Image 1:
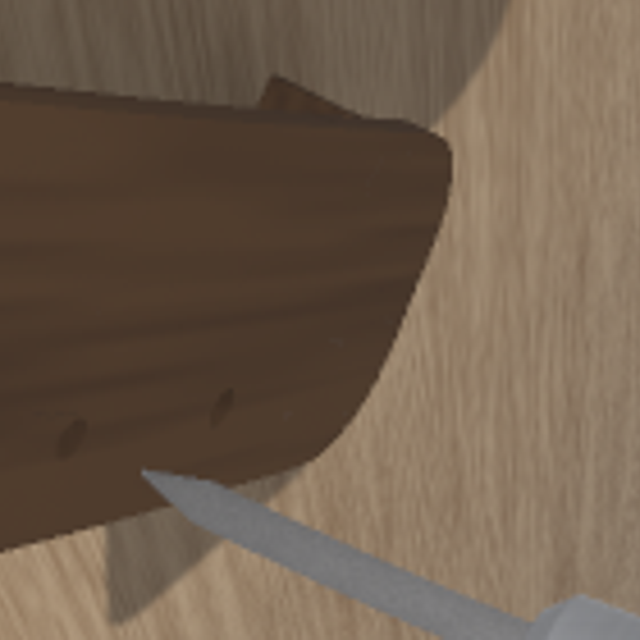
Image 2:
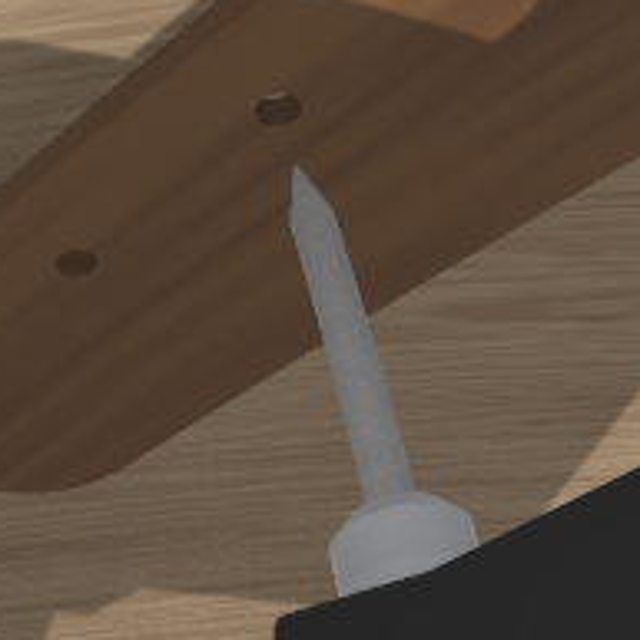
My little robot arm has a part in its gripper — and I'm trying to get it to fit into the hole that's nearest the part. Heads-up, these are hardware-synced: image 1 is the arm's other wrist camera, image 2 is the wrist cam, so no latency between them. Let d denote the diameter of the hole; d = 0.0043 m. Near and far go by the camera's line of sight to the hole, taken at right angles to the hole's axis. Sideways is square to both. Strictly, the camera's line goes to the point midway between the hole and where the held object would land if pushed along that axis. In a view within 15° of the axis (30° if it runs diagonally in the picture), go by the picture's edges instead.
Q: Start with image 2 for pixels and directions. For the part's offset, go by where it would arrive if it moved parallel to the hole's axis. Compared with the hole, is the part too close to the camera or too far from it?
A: Too far
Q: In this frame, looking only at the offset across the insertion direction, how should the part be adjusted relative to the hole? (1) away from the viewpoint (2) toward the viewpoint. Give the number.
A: 2
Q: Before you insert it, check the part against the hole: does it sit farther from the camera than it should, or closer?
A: Farther
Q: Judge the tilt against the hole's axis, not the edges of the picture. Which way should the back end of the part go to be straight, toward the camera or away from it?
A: Toward the camera, by 3°.
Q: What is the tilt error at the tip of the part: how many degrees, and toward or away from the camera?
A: 3° toward the camera
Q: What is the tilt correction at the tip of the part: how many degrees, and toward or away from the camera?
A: 3° away from the camera
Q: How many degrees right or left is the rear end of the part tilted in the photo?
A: 4° right.
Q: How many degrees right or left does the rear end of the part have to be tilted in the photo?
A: 4° left.
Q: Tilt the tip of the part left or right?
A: Right
